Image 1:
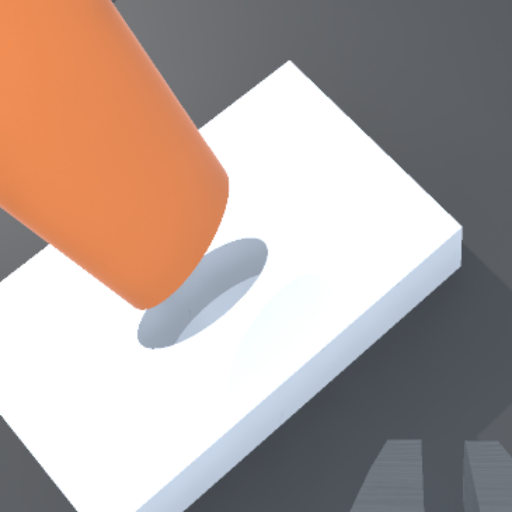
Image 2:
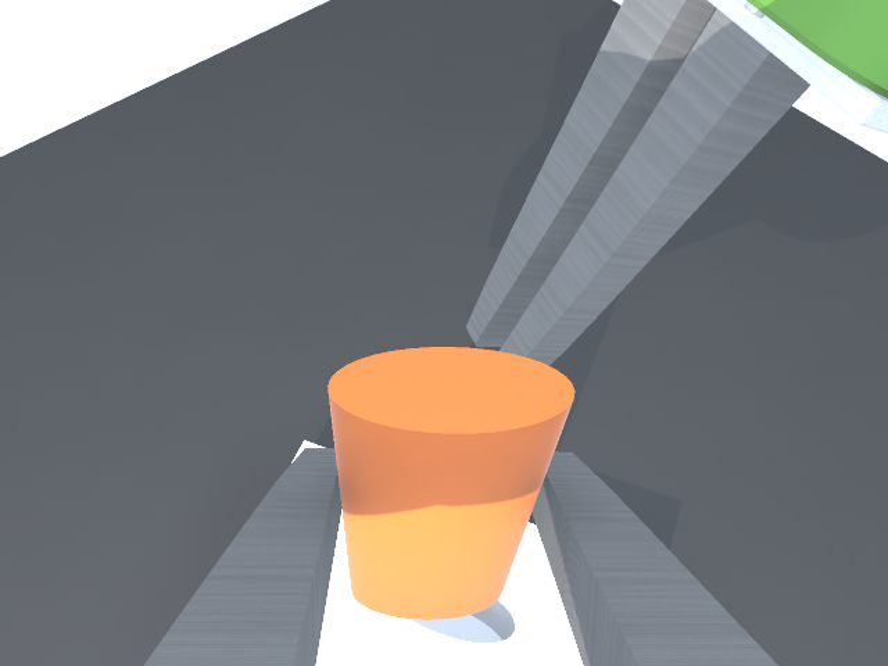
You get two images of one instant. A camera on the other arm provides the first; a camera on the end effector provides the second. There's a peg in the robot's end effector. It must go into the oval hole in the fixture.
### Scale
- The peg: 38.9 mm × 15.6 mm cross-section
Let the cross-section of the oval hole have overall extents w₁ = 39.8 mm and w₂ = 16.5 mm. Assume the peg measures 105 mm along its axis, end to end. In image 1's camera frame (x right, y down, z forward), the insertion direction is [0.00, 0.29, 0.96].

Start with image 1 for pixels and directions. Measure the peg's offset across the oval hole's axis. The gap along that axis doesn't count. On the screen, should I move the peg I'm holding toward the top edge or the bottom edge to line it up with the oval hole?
bottom
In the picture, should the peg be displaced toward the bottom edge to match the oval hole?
Yes
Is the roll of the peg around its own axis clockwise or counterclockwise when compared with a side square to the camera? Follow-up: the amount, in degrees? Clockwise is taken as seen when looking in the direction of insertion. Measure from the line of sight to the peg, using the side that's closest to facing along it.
counterclockwise, 22°
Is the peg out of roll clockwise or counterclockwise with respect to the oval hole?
counterclockwise
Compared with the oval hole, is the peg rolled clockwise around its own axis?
no
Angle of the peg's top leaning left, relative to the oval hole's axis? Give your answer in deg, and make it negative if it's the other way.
+4
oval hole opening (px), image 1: x=203, y=292
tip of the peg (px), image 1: x=179, y=236
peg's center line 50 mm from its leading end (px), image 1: x=68, y=116
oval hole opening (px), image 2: x=446, y=604
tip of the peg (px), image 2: x=426, y=589
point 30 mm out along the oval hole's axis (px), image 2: x=450, y=563
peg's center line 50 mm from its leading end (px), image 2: x=436, y=517
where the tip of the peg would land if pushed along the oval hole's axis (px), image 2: x=426, y=615
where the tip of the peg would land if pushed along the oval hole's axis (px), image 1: x=204, y=268
